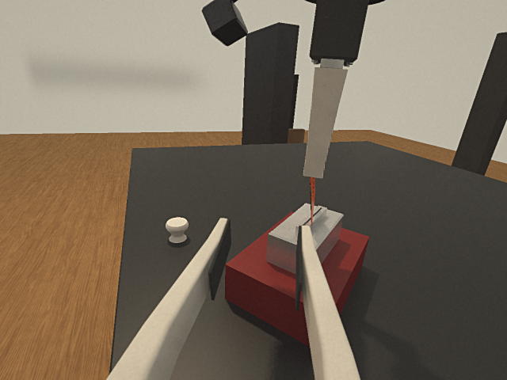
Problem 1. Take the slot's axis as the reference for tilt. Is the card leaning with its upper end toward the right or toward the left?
Its upper end is leaning toward the left.
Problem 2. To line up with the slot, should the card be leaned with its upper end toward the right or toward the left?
Its upper end should be leaned toward the right.
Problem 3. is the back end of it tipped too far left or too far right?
left
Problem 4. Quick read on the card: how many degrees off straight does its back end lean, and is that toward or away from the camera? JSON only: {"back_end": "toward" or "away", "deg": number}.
{"back_end": "toward", "deg": 18}
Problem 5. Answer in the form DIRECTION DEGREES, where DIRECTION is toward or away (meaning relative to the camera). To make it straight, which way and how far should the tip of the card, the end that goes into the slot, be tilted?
toward 18
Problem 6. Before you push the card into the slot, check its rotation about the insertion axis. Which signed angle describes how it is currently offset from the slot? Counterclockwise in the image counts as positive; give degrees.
+19°
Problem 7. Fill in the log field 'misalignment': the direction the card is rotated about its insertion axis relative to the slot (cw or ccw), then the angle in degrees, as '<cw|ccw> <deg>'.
ccw 19
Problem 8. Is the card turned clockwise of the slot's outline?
No.
